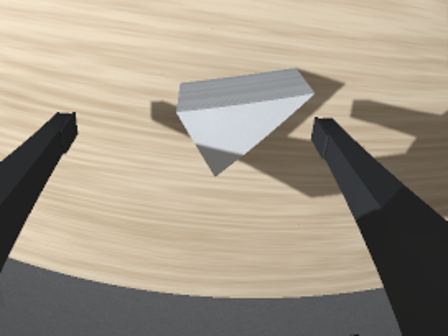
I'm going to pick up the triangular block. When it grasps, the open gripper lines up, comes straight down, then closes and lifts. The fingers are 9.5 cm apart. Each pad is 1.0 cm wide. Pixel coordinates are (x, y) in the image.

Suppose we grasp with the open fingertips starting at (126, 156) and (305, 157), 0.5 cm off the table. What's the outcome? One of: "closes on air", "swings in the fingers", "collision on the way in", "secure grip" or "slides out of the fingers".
closes on air
